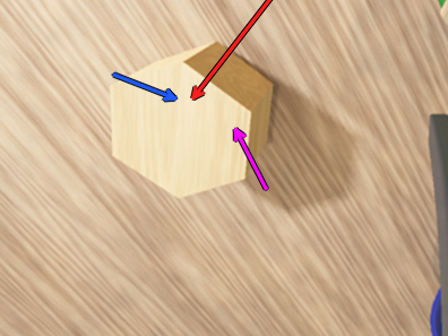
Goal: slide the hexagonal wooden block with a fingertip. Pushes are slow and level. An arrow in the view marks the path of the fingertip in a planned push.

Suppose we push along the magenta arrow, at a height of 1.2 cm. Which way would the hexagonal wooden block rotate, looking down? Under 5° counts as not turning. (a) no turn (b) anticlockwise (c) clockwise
b
